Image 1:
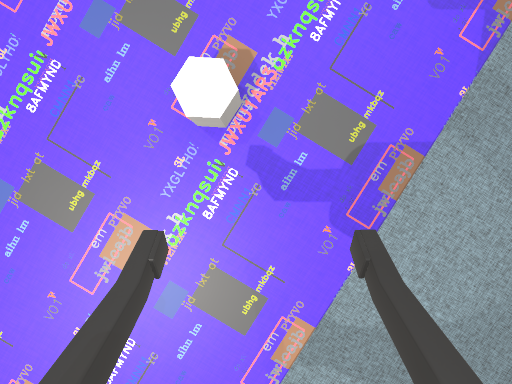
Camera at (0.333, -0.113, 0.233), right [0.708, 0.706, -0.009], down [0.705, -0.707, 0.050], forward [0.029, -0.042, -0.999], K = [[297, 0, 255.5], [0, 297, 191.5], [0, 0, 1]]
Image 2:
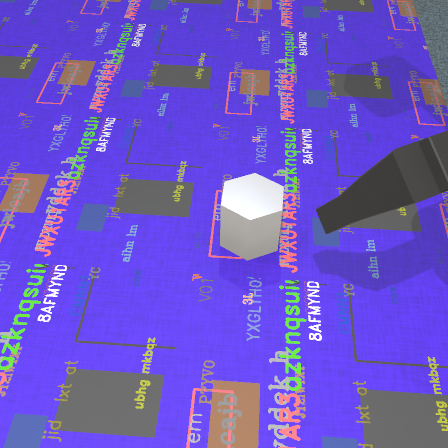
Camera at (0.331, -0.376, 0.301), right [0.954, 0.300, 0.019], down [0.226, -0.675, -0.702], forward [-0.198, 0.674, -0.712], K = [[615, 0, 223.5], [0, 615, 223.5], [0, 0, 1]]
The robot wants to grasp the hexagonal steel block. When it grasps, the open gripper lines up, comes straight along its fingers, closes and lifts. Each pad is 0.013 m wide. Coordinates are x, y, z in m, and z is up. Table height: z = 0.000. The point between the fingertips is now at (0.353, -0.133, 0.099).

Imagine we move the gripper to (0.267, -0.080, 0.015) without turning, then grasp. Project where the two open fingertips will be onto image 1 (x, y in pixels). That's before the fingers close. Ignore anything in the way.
(168, 80) and (285, 79)

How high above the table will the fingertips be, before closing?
0.015 m

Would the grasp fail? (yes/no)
no

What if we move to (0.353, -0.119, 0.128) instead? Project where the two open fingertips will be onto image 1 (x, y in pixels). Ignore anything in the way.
(170, 228) and (406, 227)

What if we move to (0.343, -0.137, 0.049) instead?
(176, 214) and (311, 214)
